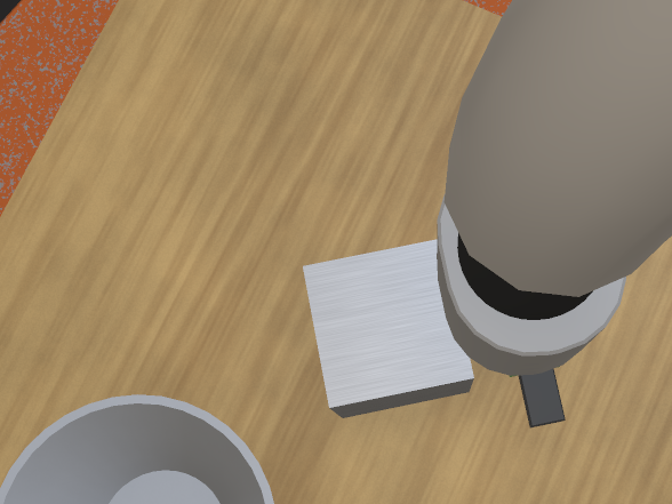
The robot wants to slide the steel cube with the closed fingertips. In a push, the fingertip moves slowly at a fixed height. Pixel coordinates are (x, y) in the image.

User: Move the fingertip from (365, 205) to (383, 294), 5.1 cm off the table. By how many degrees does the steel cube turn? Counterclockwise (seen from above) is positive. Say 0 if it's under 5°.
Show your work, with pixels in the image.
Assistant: In the image, it goes mostly down.
The center of mass is at (390, 332). Projected to the push's height, it's at (388, 324).
The push's line passes through the center of mass.
Pushing down, through the center of mass, slides it with almost no turn.
Answer: 0
